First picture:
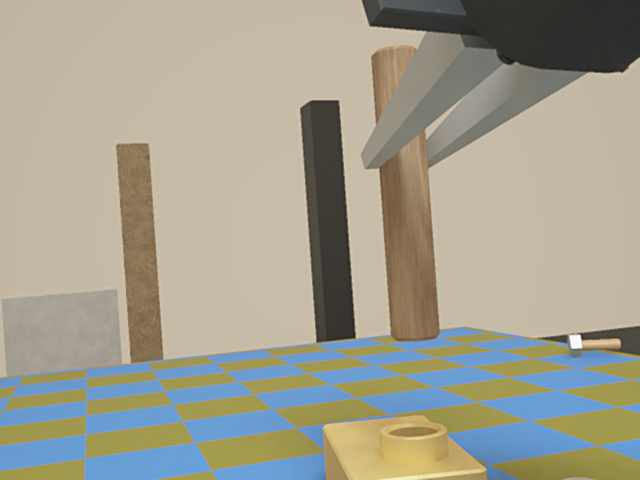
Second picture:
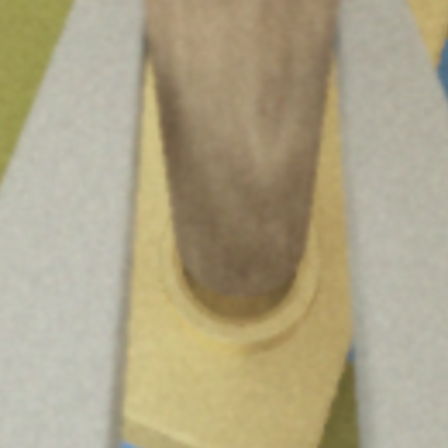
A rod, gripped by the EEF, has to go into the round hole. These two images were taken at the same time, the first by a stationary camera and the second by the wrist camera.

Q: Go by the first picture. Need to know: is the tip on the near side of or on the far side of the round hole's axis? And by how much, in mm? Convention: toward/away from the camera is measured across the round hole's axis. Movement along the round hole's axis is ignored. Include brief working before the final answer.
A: The first picture: tip at [415, 338], round hole at [412, 429]
The second picture: tip at [241, 228], round hole at [240, 253]
Let g be the gap along the axis, d the offset away from the first picture's camera, and s the offset to the right in the first picture
s ≈ 2.8 mm
In the first picture it looks 26.2 mm out along the axis: 0.97 g + 0.24 d = 26.2
In the second picture it looks 2.5 mm out along the axis: 0.25 g + 0.8 d - 0.55 s = 2.5
Solving: g = 27.9 mm, d = -3.7 mm
Answer: 3.7 mm to the near side
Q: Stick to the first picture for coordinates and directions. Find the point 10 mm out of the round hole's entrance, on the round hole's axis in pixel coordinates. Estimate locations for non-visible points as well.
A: [410, 396]
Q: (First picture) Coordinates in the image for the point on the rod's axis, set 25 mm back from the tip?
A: [409, 255]
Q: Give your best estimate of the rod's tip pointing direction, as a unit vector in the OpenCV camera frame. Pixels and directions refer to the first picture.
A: [0.07, 1.00, -0.01]
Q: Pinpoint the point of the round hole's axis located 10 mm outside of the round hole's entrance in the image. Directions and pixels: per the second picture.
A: [240, 230]
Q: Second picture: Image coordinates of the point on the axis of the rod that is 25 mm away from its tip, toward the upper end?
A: [241, 151]
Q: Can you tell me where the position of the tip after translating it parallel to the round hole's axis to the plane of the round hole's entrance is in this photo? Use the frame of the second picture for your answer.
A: [241, 293]
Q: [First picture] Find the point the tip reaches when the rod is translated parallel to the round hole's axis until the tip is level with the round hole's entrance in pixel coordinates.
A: [422, 432]
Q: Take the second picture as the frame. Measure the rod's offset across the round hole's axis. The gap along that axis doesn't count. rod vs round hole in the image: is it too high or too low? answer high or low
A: low
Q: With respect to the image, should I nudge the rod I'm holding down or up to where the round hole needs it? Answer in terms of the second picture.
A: up
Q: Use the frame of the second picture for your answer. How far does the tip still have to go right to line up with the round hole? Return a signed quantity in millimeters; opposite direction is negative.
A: -0.1
